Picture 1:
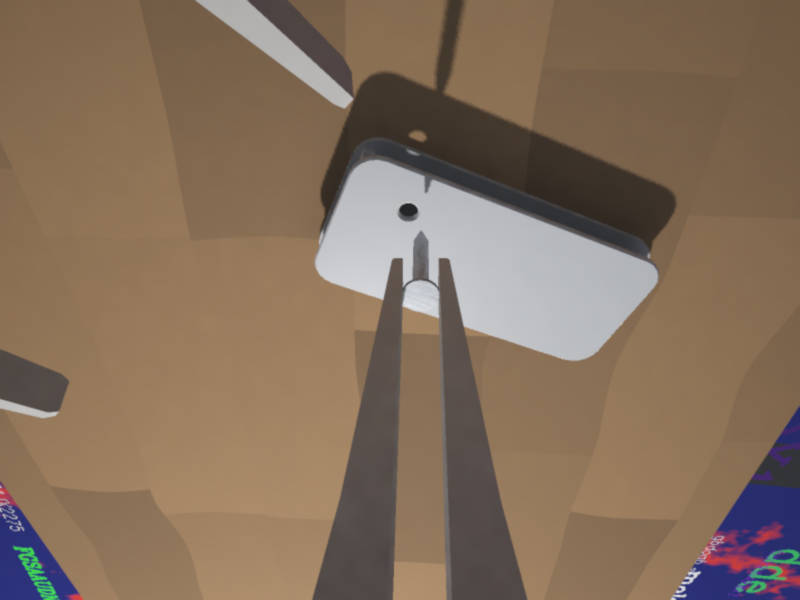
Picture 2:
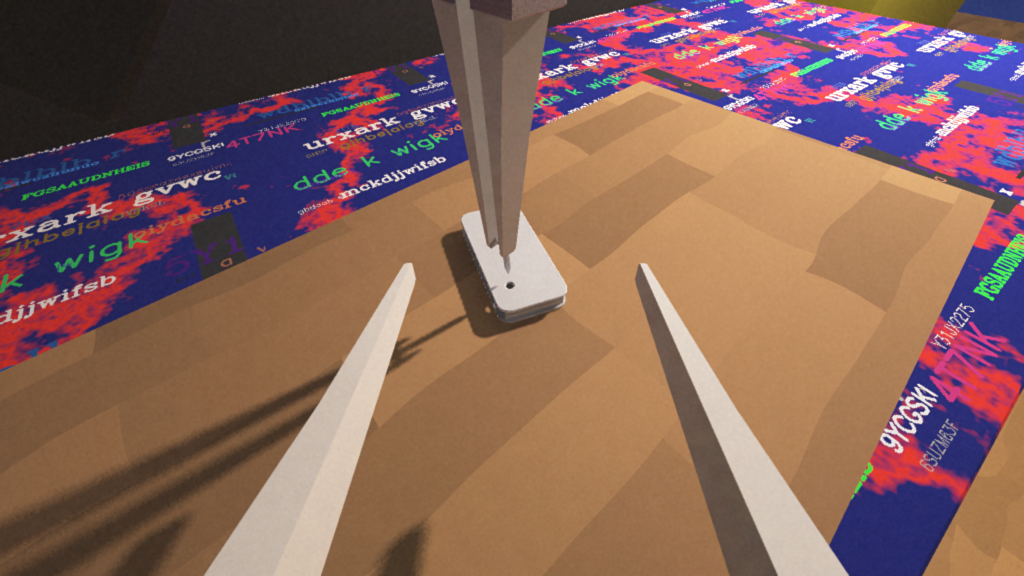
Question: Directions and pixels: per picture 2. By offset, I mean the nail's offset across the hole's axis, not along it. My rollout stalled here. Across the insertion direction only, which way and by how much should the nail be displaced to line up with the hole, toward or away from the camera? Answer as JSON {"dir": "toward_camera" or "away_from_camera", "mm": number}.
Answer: {"dir": "toward_camera", "mm": 3.8}
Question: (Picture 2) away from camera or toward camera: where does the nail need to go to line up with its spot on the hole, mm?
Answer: toward camera, 3.8 mm
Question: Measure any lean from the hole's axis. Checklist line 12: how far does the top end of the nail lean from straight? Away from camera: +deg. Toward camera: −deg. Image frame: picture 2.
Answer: -3°
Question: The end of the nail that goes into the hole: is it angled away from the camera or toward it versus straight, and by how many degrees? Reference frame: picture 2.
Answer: Away from the camera, 3°
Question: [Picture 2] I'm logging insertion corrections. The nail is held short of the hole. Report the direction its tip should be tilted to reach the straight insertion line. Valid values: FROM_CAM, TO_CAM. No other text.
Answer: TO_CAM
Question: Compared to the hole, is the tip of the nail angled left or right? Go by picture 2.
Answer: Right.
